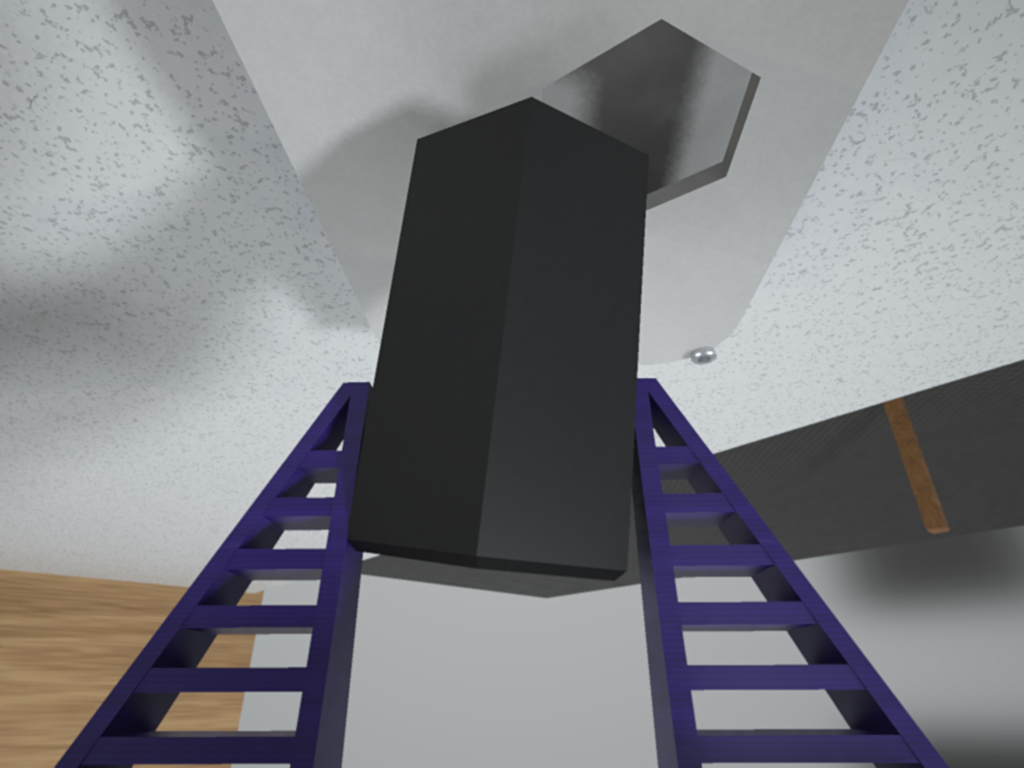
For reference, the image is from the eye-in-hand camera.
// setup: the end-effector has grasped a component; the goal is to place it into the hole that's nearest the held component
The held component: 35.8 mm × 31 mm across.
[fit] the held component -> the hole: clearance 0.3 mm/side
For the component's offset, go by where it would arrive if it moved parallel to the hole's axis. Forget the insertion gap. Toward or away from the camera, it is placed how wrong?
Too much toward the camera
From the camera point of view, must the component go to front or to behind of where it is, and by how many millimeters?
To behind, 5 mm
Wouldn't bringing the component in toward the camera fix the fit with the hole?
No
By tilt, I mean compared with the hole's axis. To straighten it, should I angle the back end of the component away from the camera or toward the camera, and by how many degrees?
Toward the camera, 11 degrees
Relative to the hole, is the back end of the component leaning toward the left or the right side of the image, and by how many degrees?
Toward the left side, 9 degrees
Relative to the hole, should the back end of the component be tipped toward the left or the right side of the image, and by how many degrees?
Toward the right side, 9 degrees
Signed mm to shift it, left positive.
-17 mm
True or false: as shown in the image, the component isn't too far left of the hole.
False
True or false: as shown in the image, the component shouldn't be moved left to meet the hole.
True
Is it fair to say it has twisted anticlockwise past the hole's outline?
No
